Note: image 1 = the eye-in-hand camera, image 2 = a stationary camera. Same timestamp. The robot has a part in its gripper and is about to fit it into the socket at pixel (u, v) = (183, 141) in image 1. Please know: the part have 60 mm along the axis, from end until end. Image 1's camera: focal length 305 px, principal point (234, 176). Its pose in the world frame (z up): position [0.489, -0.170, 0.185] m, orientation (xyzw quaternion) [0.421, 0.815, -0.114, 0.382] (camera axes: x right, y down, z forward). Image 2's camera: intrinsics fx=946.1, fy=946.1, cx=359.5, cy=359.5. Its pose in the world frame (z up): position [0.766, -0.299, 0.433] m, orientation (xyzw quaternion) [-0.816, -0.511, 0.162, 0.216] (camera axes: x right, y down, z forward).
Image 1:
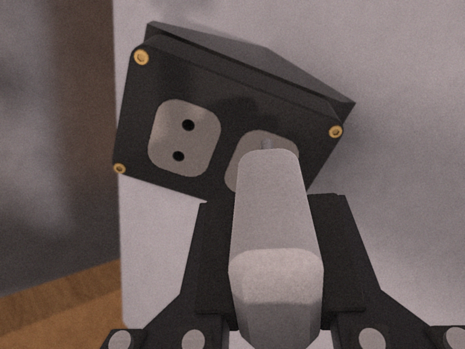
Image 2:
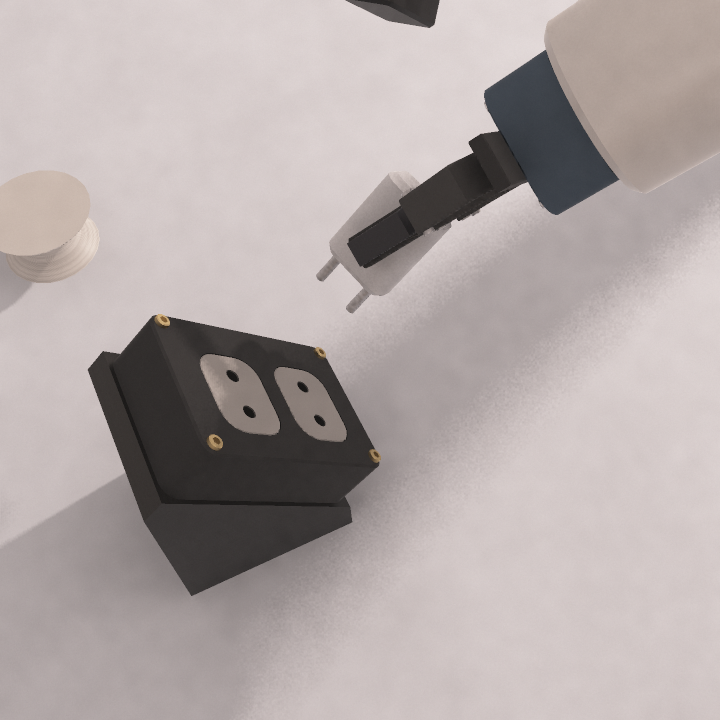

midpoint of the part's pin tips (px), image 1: (268, 166)
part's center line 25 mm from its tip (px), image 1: (271, 208)
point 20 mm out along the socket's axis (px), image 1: (175, 161)
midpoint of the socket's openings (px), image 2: (240, 393)
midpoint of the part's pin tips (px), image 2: (334, 294)
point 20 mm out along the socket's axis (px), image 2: (270, 363)
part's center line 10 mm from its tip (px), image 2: (348, 278)
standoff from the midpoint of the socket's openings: 42.9 mm
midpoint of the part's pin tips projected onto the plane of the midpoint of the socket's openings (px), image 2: (274, 357)
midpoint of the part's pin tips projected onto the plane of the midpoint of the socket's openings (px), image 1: (263, 120)

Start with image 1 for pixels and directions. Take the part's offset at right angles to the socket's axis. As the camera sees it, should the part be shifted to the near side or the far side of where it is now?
the far side

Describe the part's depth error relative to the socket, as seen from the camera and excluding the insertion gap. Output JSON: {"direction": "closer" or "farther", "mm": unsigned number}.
{"direction": "closer", "mm": 18.6}

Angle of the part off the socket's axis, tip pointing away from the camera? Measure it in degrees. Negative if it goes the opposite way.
0.5

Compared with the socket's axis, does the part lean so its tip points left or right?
right

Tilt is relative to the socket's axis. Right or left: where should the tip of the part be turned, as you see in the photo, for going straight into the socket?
left

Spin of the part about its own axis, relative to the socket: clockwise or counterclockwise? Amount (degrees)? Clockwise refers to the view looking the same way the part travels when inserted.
27.3° counterclockwise

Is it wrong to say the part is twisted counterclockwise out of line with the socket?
No
